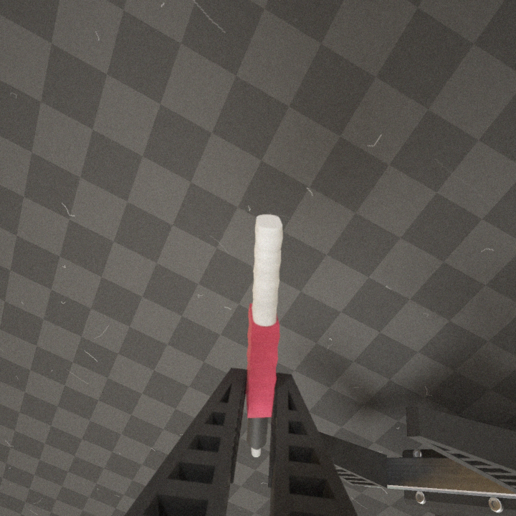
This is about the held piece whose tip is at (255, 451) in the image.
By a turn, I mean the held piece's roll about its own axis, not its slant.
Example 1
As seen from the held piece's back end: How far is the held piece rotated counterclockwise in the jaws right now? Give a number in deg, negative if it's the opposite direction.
+9.1

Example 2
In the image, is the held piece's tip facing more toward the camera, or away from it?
away
